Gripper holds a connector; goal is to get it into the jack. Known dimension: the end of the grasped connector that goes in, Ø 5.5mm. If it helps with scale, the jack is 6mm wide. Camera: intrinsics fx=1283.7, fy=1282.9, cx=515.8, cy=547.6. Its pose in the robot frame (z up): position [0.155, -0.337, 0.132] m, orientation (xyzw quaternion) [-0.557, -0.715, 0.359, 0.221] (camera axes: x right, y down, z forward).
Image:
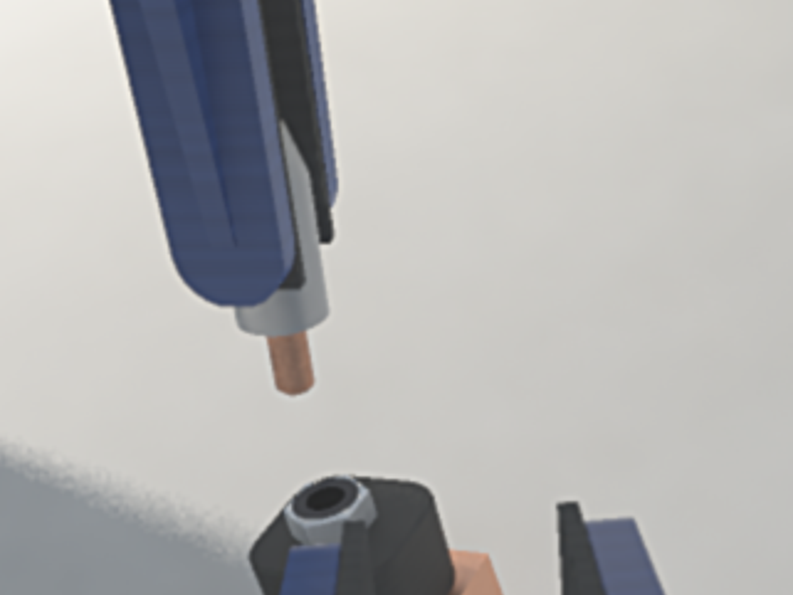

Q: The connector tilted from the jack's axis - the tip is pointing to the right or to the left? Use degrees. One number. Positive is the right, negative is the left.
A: -8
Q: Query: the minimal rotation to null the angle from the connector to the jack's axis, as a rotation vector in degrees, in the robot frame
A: [7, 5, 1]
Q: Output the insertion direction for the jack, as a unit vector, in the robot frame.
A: [0.01, 0.12, -0.99]
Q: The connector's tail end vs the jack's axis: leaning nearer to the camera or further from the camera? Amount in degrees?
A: 0°
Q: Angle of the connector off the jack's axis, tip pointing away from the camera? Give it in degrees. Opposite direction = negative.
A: 0
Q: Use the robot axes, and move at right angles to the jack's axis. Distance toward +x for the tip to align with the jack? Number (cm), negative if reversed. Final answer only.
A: 0.02
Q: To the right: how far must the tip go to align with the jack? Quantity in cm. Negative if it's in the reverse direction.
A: -0.12
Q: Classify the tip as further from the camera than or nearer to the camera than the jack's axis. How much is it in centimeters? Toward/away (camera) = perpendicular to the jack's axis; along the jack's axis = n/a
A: Nearer, 0.05 cm
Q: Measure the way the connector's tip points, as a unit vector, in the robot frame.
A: [0.09, 0.00, -1.00]
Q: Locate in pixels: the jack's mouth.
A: (325, 498)
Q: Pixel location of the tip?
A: (296, 389)
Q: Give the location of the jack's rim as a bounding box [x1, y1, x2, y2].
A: [305, 486, 345, 511]
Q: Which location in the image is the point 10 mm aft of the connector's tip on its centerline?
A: (284, 322)
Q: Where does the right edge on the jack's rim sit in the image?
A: (345, 491)
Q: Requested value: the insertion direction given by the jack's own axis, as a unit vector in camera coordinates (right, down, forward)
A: [0.19, 0.78, 0.60]
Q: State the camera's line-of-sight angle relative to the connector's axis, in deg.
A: 63°
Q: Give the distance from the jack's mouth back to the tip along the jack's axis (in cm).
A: 1.87 cm
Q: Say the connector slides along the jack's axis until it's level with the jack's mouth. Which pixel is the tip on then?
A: (333, 497)
